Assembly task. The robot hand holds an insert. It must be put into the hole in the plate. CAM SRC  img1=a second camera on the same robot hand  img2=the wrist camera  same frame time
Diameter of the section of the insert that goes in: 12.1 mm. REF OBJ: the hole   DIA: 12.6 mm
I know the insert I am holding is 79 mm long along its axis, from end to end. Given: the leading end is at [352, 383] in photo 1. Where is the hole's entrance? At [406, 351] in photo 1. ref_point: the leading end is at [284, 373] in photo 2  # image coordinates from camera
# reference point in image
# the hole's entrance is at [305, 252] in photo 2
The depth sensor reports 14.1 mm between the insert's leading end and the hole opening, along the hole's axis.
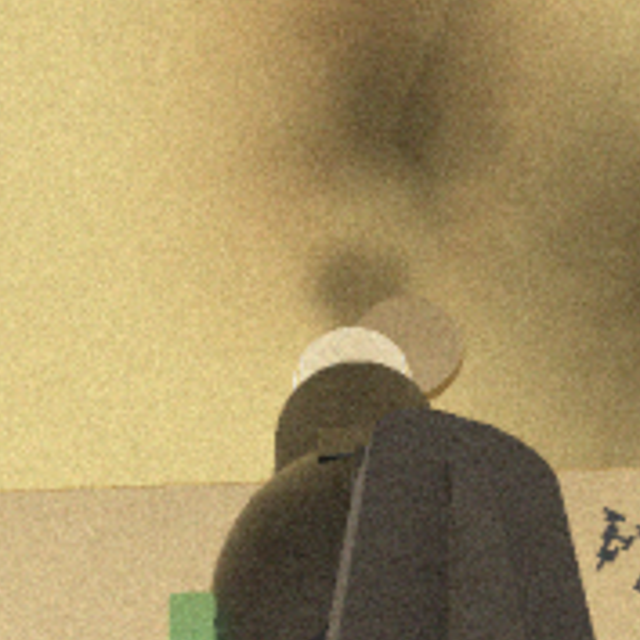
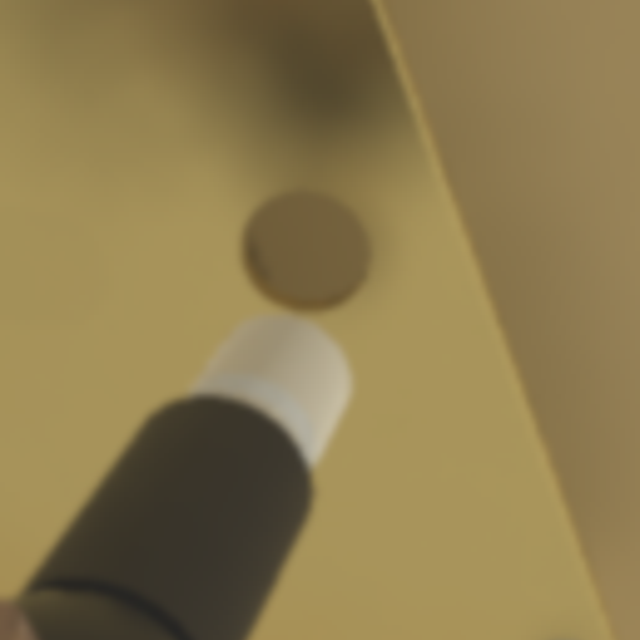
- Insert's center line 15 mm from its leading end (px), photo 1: [355, 425]
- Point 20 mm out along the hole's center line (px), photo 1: [409, 422]
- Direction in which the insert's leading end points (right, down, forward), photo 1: [-0.06, -0.08, 1.00]
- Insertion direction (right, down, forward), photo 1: [-0.03, -0.18, 0.98]
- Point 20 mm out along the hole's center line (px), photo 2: [273, 340]
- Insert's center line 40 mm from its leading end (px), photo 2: [138, 615]
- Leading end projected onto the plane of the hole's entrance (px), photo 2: [306, 310]
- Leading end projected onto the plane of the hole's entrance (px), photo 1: [354, 335]
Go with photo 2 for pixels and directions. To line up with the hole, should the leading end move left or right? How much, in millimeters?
Left, 1.9 mm
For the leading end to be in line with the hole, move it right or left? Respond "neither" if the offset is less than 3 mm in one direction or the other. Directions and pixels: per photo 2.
neither
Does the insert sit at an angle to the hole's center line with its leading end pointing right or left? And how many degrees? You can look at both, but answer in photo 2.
Right, 6°
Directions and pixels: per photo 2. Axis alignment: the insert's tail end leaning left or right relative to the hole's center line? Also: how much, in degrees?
Left, 6°
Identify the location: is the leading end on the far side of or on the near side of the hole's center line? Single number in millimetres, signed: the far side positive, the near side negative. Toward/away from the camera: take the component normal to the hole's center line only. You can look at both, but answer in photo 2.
+5.7
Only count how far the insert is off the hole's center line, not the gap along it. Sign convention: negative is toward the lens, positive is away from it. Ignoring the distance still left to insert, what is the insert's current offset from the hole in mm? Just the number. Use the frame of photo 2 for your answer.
5.7
